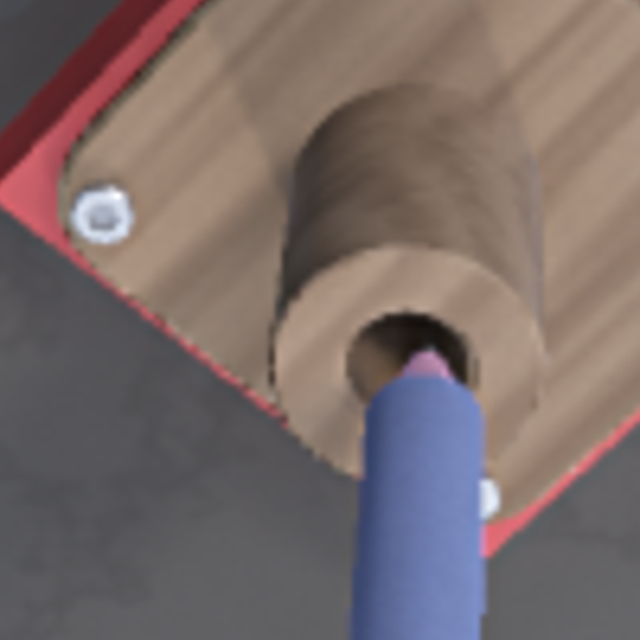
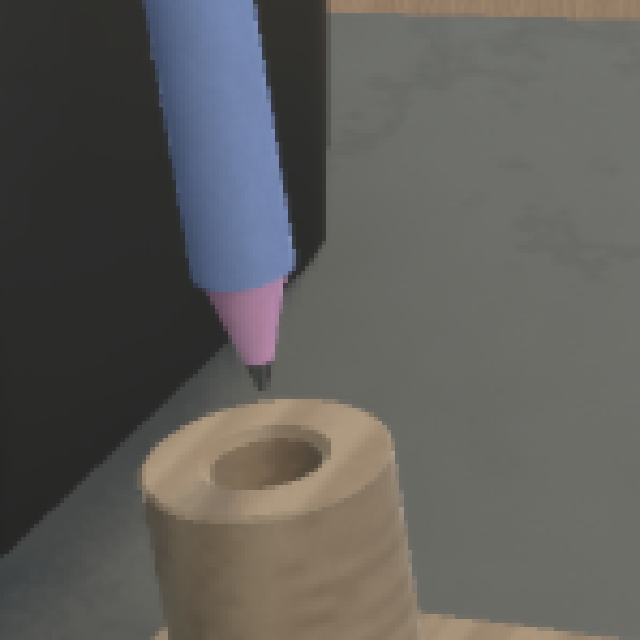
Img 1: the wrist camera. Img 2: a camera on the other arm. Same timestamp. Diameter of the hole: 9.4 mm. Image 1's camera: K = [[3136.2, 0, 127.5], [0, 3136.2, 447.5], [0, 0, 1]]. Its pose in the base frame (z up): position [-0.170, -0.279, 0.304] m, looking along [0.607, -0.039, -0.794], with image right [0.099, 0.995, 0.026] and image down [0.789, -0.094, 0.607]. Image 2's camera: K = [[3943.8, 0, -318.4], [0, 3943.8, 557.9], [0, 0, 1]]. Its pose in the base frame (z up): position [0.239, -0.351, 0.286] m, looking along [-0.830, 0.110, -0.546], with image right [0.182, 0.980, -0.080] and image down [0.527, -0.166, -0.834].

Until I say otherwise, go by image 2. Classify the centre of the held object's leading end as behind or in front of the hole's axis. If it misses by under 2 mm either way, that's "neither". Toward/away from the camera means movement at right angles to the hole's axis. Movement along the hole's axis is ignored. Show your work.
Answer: Image 2: leading end at (263, 388), hole at (264, 456)
Image 1: leading end at (427, 348), hole at (406, 371)
Let g be the gap along the axis, d the offset away from image 2's camera, and s the offset to the right in image 2
s ≈ 0.8 mm
In image 2 it looks 5.7 mm out along the axis: 0.89 g + 0.46 d = 5.7
In image 1 it looks -1.8 mm out along the axis: 0.5 g - 0.86 d + 0.11 s = -1.8
Solving: g = 4.1 mm, d = 4.6 mm
So: behind
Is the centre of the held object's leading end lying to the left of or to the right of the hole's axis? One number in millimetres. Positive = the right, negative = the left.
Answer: 0.8
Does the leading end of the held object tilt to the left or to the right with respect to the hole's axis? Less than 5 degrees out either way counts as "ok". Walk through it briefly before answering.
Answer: Leading end at (263, 388)
30 mm back along its center line: (207, 56)
If it were straight, that would be at (207, 56)
The difference has a component of 0.0 px to the right
At about 12.65 px/mm, that's 0.0 / 12.65 = 0.0 mm
Its back end leans asin(0.0 / 30) = 0° that way
So: ok
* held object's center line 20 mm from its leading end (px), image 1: (420, 491)
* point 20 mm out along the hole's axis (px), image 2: (227, 239)
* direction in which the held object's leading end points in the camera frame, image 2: [0.21, 0.86, 0.46]
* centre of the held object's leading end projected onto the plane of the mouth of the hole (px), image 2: (270, 430)
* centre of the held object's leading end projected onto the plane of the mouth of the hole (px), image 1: (428, 322)
